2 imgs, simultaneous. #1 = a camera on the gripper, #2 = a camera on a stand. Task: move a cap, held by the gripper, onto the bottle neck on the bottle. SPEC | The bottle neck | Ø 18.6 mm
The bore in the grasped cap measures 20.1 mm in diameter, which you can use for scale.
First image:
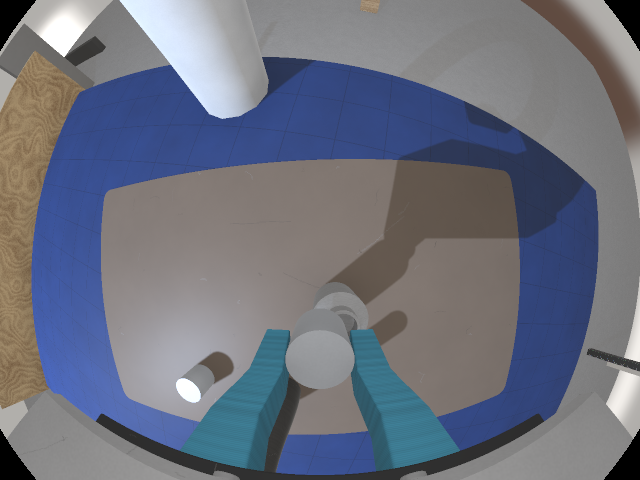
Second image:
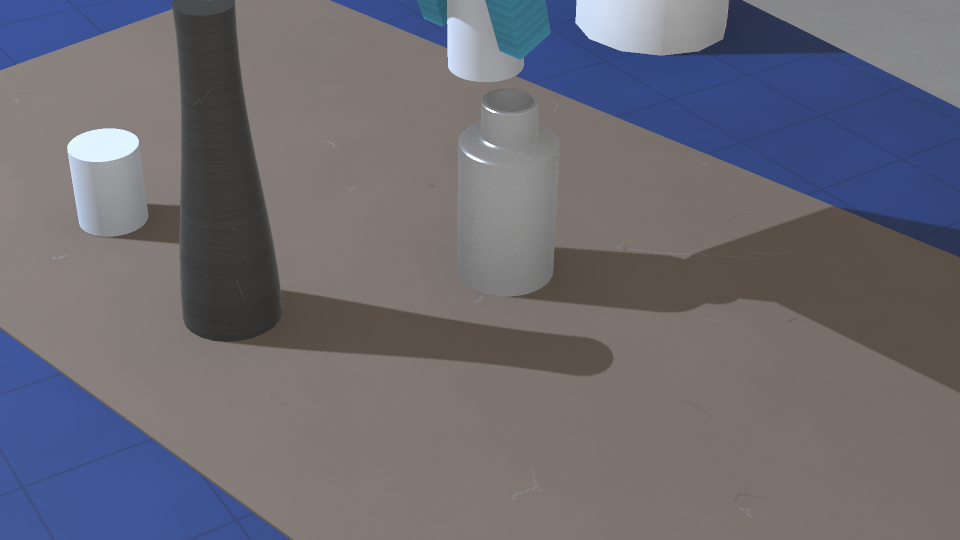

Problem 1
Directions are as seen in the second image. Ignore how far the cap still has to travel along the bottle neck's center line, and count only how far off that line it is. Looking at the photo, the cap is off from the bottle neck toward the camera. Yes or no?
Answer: No

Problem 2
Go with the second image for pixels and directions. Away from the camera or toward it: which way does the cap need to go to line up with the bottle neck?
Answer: toward

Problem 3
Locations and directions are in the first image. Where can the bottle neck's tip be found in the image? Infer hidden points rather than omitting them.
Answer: (342, 327)

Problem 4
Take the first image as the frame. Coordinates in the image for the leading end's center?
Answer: (320, 332)

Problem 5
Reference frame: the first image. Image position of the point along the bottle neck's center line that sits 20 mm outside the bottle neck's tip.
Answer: (347, 341)

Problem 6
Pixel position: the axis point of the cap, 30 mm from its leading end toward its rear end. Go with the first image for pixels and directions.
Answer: (319, 361)

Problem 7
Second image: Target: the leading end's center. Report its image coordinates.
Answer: (485, 65)

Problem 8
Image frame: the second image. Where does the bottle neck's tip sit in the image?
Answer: (510, 100)

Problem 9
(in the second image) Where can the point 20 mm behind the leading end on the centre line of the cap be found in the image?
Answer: (485, 7)

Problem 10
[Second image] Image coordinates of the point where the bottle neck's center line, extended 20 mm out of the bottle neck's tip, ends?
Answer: (512, 42)

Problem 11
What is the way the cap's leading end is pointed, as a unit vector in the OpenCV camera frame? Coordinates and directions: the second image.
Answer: [0.00, 0.82, 0.57]

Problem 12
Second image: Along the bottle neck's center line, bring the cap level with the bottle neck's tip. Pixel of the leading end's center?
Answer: (485, 88)

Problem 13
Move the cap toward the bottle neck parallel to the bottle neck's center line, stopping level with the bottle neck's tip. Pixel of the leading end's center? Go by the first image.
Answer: (320, 327)
